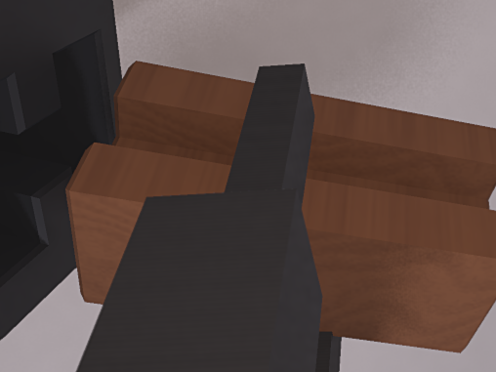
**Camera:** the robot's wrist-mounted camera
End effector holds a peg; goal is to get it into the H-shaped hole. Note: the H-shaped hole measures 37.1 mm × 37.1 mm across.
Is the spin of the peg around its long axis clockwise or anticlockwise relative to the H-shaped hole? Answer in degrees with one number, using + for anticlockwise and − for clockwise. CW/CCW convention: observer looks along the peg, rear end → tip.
+14
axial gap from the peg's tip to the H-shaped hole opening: 8 mm
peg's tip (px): x=104, y=178
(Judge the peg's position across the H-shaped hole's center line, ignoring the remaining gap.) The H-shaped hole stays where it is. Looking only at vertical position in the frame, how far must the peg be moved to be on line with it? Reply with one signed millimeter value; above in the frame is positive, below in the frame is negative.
+3 mm
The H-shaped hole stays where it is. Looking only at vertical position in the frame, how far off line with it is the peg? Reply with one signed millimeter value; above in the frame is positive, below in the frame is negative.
-3 mm
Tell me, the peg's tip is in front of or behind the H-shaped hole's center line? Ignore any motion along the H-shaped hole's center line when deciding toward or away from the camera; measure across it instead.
behind
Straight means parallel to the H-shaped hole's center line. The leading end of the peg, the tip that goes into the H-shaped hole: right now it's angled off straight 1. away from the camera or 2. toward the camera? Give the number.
2
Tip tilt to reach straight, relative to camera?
18° away from the camera.
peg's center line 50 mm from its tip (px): x=340, y=216
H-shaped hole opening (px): x=50, y=152
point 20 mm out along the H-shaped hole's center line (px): x=140, y=171
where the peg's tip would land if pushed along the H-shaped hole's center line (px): x=72, y=171
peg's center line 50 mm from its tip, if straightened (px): x=333, y=229
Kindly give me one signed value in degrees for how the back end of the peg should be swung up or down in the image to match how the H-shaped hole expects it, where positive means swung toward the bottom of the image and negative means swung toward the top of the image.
+3°
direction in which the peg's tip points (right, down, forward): [-0.97, -0.19, -0.14]
